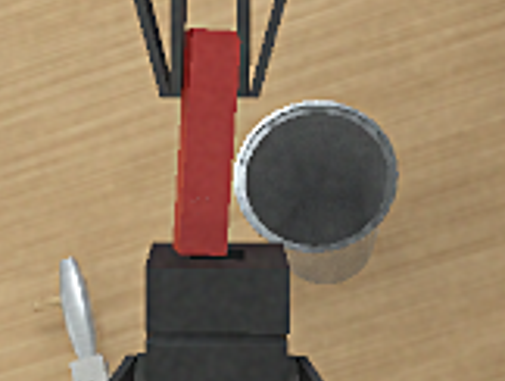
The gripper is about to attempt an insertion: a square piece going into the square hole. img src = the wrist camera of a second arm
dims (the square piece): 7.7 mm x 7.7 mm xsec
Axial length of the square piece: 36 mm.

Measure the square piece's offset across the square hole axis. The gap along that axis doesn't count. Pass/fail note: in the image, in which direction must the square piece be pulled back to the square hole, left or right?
Right
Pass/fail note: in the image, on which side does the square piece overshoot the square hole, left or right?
Left
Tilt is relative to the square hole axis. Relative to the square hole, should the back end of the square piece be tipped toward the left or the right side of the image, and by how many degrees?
Toward the left side, 3.3 degrees
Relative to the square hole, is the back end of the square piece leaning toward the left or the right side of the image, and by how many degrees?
Toward the right side, 3.3 degrees
